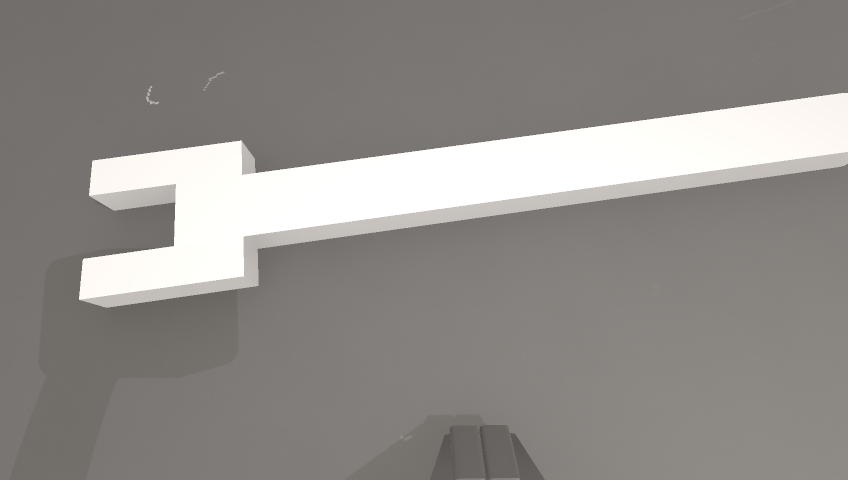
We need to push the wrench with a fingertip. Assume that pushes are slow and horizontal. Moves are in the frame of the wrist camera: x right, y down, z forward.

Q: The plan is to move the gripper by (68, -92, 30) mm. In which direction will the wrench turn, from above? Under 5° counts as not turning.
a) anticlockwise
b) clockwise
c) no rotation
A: a
